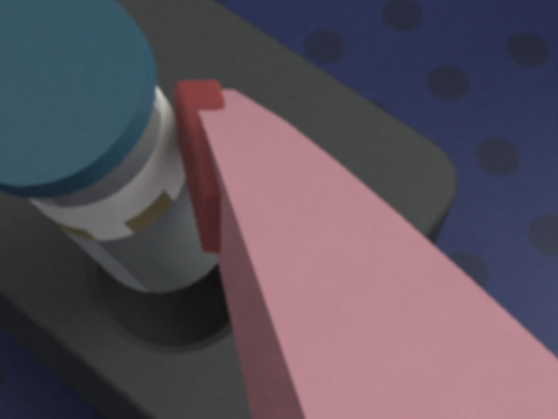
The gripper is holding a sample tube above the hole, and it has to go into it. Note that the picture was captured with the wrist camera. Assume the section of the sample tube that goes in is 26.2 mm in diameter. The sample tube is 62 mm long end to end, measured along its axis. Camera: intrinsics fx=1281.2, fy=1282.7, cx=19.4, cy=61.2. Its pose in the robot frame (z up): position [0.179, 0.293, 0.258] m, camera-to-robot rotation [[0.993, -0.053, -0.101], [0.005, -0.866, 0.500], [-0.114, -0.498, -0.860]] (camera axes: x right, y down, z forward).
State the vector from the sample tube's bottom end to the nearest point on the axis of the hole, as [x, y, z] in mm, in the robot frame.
[1.2, -4.5, 0.0]
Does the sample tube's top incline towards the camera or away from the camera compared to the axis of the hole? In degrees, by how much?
3° towards
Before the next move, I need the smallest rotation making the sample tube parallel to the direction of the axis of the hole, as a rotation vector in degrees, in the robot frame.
[-3, 15, 0]
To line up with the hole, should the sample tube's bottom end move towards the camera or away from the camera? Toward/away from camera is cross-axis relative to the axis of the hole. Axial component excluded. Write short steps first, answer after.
Bottom at (162, 223), hole at (171, 269)
Gap along the axis ≈ 11.2 mm
Pushed straight in, it lands at (164, 246)
Its miss has a component of 22.8 px away from the camera
Scale that way ≈ 5.05 px/mm
Offset = 22.8 / 5.05 = 4.5 mm
Final answer: Towards
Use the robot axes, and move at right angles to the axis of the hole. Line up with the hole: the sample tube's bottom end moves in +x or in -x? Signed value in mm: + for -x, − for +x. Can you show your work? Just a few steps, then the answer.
Move right ≈ 1.2 mm, along [1.00, -0.01, 0.00]
Move away from the camera ≈ -4.5 mm, along [0.01, 1.00, 0.00]
x: 1.2 × 1.0 + -4.5 × 0.01 = 1.2 mm
Final answer: -1.2
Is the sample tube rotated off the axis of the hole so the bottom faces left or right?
Right
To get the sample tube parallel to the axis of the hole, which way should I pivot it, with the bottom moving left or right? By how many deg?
15° left
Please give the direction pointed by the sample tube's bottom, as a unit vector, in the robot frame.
[0.27, 0.04, -0.96]
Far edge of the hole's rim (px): (168, 199)
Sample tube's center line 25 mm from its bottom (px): (119, 173)
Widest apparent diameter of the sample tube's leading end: 130 px
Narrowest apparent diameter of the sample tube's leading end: 119 px
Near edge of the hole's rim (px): (174, 342)
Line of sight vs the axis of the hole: 21°
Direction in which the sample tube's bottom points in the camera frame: [0.37, 0.43, 0.82]
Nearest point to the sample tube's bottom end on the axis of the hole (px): (170, 246)
